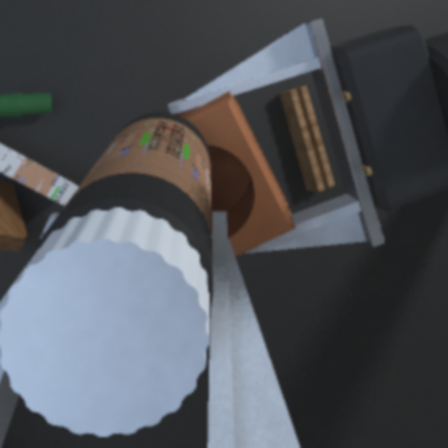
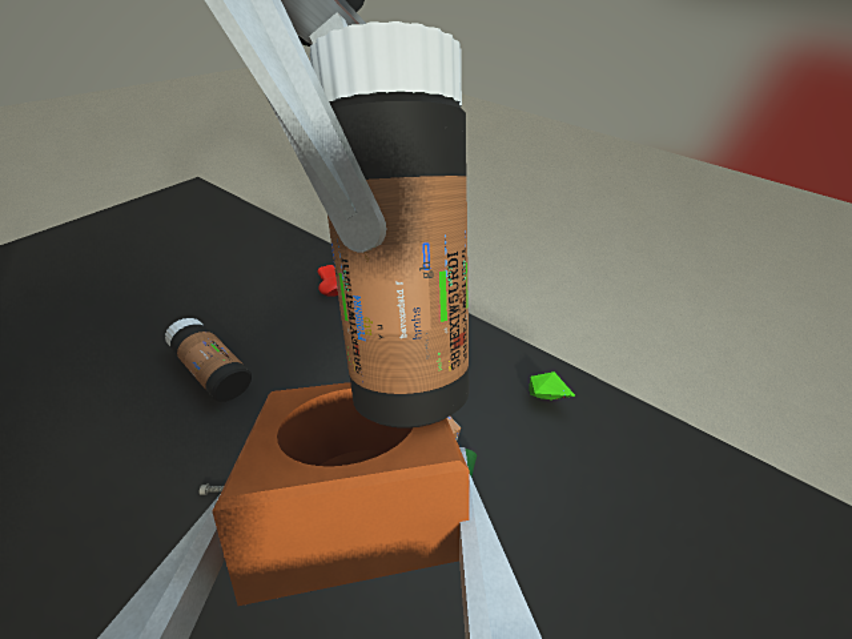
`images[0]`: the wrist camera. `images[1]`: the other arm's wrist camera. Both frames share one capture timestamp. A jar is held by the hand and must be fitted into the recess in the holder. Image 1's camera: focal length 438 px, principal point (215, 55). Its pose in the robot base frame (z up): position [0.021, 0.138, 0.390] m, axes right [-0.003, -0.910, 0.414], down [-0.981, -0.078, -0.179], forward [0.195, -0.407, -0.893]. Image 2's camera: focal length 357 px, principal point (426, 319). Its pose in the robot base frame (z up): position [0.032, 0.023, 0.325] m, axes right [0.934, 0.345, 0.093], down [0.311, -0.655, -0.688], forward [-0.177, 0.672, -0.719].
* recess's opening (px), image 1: (203, 194)
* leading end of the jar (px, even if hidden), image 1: (160, 159)
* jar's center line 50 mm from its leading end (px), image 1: (142, 217)
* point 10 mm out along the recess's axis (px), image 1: (201, 205)
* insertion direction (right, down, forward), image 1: [0.01, -0.09, 1.00]
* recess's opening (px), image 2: (348, 420)
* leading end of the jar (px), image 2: (411, 396)
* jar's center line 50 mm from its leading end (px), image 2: (400, 245)
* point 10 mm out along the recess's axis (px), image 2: (345, 390)
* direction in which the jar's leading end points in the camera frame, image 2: [0.05, 0.94, 0.33]
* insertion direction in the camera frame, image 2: [0.04, 0.95, 0.30]
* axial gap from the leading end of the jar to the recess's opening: 1 mm
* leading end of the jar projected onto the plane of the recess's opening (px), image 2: (411, 398)
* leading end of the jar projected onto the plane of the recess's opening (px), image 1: (161, 158)
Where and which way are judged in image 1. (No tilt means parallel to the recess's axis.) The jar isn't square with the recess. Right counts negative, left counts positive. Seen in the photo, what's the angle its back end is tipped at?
-2°
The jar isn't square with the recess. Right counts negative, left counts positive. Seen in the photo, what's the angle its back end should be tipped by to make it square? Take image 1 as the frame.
2°
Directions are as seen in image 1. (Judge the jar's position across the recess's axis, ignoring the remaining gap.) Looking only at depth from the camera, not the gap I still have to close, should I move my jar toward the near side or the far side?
Toward the far side.
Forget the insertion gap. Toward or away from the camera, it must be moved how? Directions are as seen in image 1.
Away from the camera
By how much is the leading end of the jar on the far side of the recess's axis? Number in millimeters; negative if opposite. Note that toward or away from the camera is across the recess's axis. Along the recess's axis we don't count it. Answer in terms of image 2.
9
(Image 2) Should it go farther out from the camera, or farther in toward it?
Farther in toward the camera, 9 mm.
